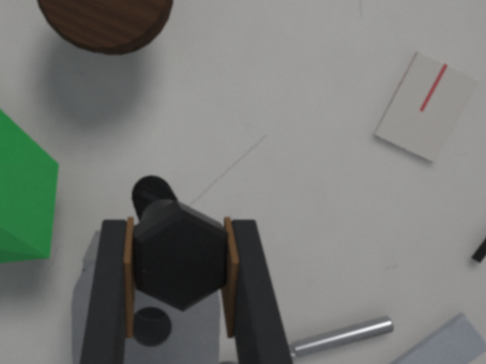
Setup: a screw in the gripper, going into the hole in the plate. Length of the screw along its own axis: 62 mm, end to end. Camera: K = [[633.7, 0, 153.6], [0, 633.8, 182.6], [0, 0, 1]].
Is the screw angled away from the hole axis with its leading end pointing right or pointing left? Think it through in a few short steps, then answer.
Leading end at (151, 194)
50 mm back along its center line: (174, 244)
If it were straight, that would be at (144, 239)
The difference has a component of 30.1 px right
At about 4.62 px/mm, that's 30.1 / 4.62 = 6.5 mm
Its back end leans asin(6.5 / 50) = 7° that way, so its leading end points left
Final answer: left

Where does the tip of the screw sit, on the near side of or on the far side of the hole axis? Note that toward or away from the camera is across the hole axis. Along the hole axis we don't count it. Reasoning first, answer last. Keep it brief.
Leading end at (151, 194), hole at (150, 326)
Gap along the axis ≈ 5.7 mm
Pushed straight in, it lands at (151, 190)
Its miss has a component of 135.9 px to the near side
Scale that way ≈ 3.11 px/mm
Offset = 135.9 / 3.11 = 43.7 mm
Final answer: near side
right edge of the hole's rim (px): (171, 328)
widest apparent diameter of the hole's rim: 42 px
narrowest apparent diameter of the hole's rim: 40 px
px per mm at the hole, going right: 3.2
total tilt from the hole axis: 8 degrees
